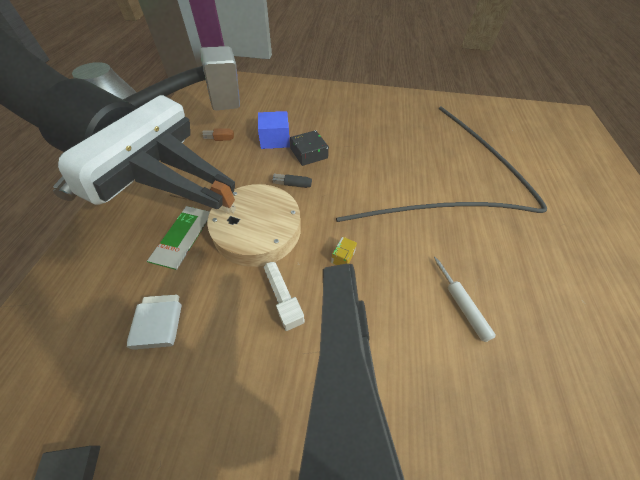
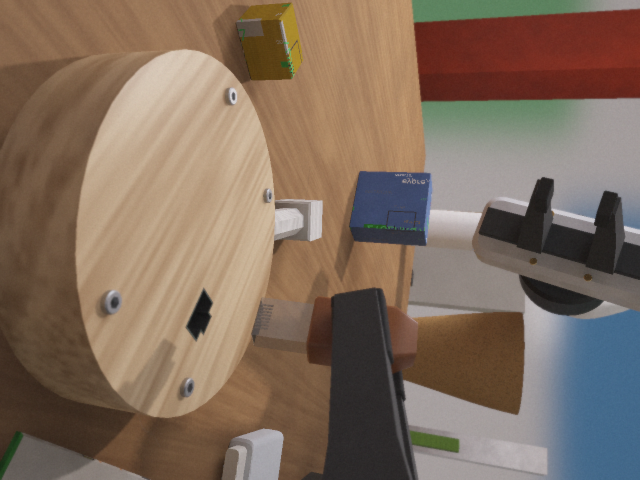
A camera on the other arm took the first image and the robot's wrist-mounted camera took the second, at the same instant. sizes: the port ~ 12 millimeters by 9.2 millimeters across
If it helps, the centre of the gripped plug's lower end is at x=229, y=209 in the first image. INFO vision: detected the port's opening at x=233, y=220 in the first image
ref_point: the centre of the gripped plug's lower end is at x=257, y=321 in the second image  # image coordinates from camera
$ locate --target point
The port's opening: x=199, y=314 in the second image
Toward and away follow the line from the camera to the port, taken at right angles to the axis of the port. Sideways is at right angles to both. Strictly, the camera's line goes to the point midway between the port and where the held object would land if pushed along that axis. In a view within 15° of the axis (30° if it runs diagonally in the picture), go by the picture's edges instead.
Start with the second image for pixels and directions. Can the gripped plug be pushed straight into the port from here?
No. Swing the gripped plug's rear end 11° to the near side, pivoting on its tip. Then slide it straight in.
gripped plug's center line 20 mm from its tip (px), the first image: x=224, y=198
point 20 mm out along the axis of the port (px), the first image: x=229, y=207
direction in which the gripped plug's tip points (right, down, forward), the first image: [-0.03, 0.41, 0.91]
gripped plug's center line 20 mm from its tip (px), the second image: x=330, y=331
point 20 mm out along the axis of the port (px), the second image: x=265, y=322
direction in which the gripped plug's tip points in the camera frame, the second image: [-0.99, -0.12, 0.11]
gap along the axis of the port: 17.7 mm
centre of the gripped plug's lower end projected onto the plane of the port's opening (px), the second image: x=199, y=314
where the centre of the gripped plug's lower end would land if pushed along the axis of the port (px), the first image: x=233, y=220
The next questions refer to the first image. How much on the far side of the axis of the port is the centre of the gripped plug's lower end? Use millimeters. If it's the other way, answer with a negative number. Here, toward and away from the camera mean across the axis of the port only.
0.0
